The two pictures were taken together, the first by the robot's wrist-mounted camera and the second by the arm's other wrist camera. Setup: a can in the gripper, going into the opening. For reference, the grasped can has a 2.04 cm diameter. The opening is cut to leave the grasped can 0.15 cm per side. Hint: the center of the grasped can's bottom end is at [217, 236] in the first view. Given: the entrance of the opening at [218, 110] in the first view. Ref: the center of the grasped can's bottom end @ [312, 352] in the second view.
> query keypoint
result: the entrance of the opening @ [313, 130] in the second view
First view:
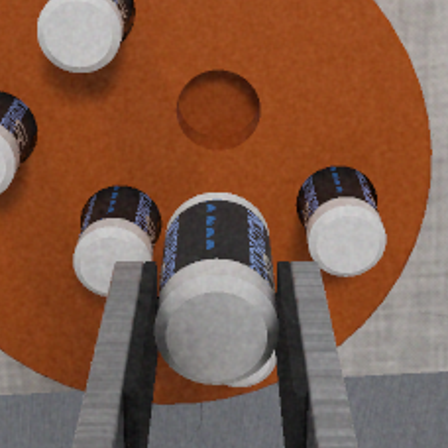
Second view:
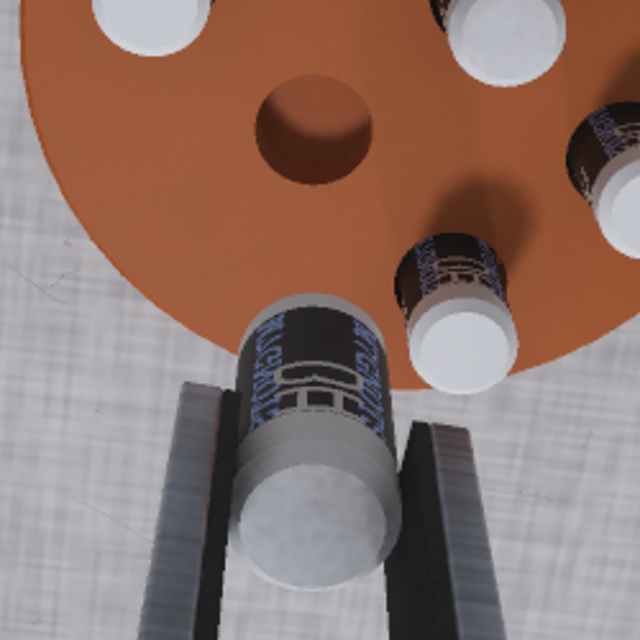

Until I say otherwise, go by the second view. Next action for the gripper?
It's lined up and straight, so push it straight in.
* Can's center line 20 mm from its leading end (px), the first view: [217, 282]
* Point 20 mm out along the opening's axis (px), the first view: [218, 133]
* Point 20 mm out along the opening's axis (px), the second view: [313, 168]
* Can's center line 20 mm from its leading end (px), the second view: [312, 432]
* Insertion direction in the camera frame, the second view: [0.00, -0.31, 0.95]
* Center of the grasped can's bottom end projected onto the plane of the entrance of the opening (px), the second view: [313, 134]
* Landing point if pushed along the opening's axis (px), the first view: [218, 107]

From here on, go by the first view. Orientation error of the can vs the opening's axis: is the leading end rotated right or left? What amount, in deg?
0 deg
